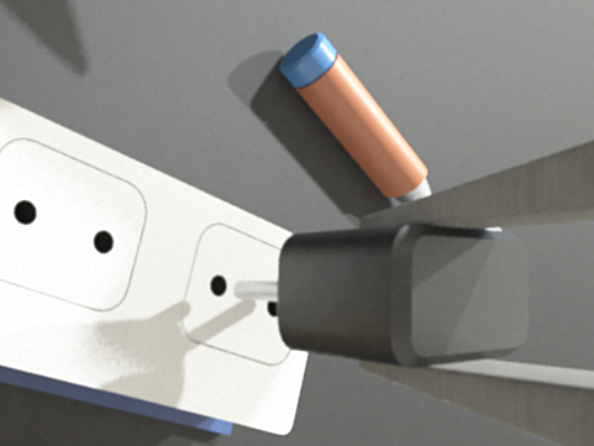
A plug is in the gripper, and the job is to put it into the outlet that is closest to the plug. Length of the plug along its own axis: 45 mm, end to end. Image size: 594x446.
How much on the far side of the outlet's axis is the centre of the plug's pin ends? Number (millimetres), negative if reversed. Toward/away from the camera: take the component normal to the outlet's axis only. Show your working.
Tip at (268, 289), outlet at (247, 296)
Gap along the axis ≈ 6.2 mm
Pushed straight in, it lands at (249, 289)
Its miss has a component of 2.1 px further from the camera
Scale that way ≈ 3.06 px/mm
Offset = 2.1 / 3.06 = 0.7 mm
Answer: 0.7
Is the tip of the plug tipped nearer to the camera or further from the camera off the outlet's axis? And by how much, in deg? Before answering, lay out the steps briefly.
If it were straight, the plug would be seen about 45° from end-on
It's seen about 47° from end-on
Its back end leans 47 - 45 = 2° further from the camera, so its tip points nearer to the camera
Answer: 2° nearer
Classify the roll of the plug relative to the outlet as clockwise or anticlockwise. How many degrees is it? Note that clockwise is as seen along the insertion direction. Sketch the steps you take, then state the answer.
Across its tip, its midline runs from (268, 298) to (268, 280)
Matched to the outlet, that would run from (266, 297) to (270, 281)
So it's rolled about 17° anticlockwise
Answer: 17° anticlockwise
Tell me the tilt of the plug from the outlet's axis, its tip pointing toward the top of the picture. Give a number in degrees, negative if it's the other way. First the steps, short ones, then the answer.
Tip at (268, 289)
30 mm back along its center line: (388, 292)
If it were straight, that would be at (385, 291)
The difference has a component of 1.2 px toward the bottom of the picture
At about 5.2 px/mm, that's 1.2 / 5.2 = 0.2 mm
Its back end leans asin(0.2 / 30) = 0° that way
Answer: 0
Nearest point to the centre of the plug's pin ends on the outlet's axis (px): (265, 297)
